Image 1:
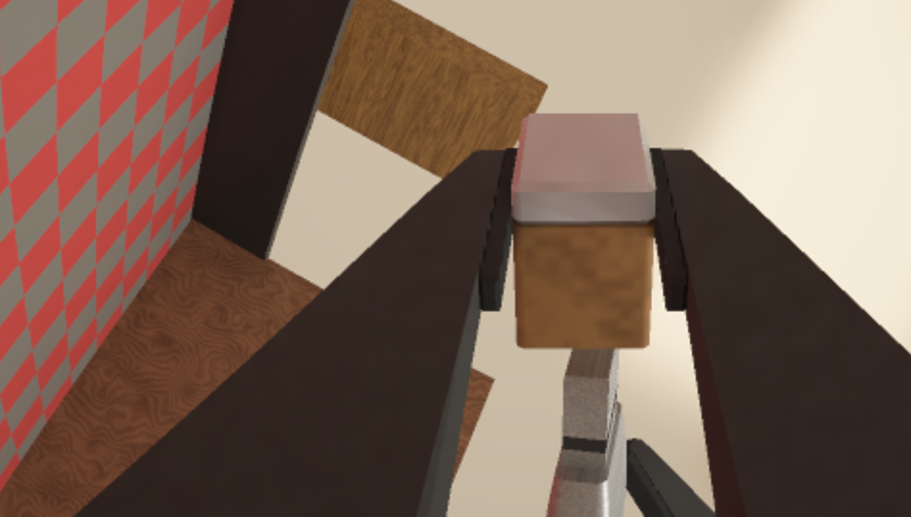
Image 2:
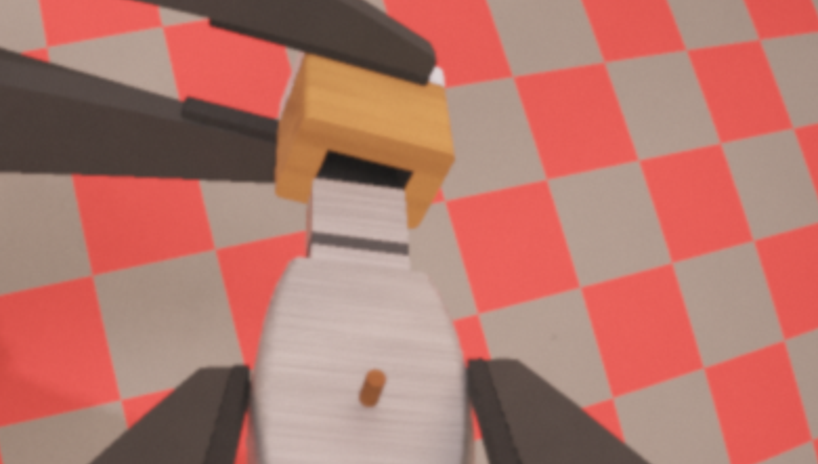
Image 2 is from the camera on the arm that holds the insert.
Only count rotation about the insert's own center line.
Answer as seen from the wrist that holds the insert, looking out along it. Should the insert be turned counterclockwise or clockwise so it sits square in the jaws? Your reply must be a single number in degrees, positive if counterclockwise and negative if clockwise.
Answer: 12

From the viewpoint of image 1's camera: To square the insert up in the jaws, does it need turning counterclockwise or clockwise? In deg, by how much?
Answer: 12° clockwise

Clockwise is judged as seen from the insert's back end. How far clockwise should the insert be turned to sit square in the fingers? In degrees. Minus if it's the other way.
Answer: -12

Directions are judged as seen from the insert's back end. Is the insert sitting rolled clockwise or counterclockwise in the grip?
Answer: clockwise
